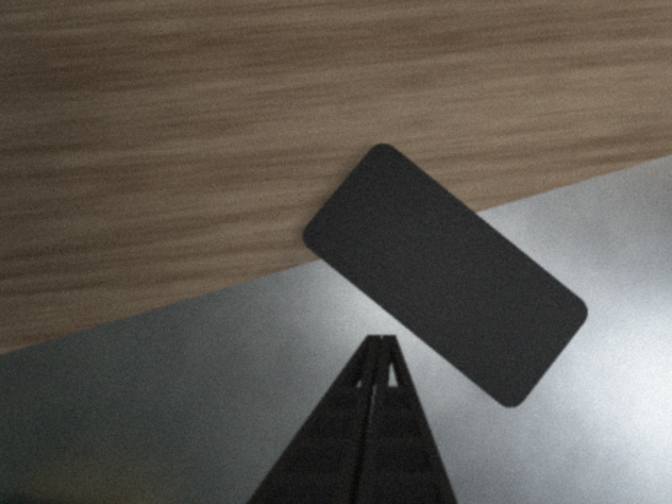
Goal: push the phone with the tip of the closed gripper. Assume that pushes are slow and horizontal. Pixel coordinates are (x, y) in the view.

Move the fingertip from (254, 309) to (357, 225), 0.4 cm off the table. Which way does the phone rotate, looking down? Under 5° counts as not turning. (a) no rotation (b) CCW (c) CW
c
